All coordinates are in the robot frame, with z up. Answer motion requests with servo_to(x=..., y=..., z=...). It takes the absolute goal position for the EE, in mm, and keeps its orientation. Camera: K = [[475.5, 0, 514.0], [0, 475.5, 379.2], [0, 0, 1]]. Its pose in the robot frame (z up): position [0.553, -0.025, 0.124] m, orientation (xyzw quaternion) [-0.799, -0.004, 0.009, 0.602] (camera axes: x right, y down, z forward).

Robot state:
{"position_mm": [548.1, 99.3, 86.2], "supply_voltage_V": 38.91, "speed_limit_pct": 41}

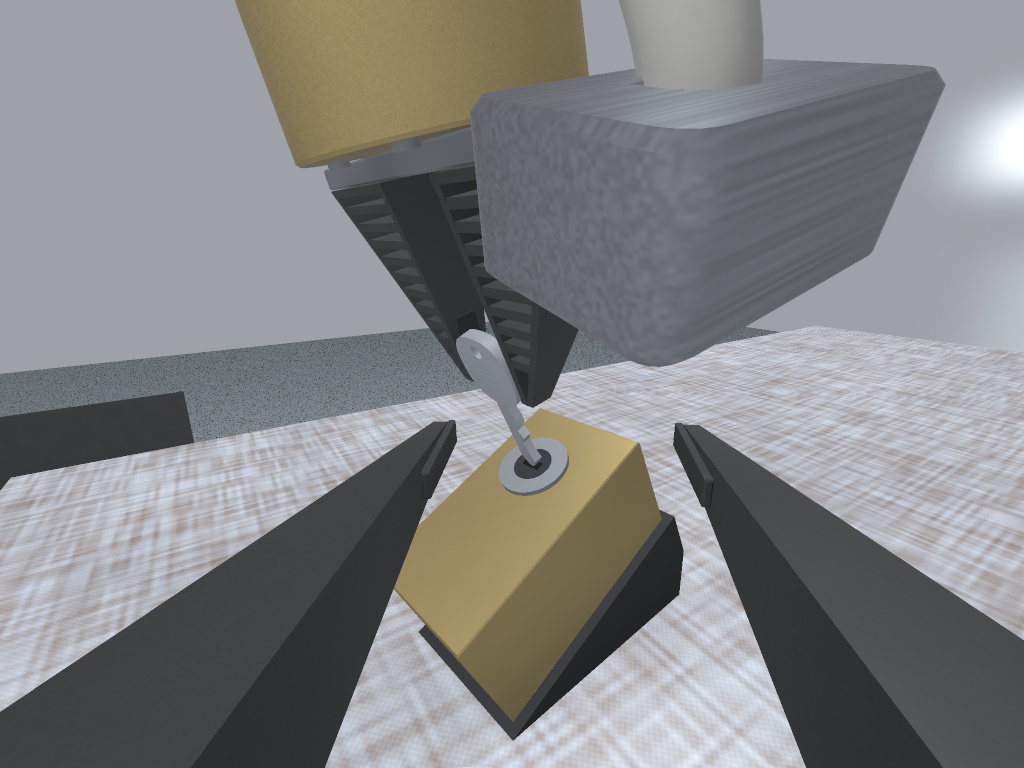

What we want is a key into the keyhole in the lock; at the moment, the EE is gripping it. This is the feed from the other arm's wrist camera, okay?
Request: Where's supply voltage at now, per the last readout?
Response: 38.91 V
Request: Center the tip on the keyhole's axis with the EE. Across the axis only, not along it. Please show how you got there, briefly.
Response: Now at [548.1, 99.3, 86.2]
Move by [-1.1, 1.1, 0.0]
x: 548.1 - 1.1 = 547.0
y: 99.3 + 1.1 = 100.4
z: 86.2 + 0.0 = 86.2
Final answer: servo_to(x=547.0, y=100.4, z=86.2)
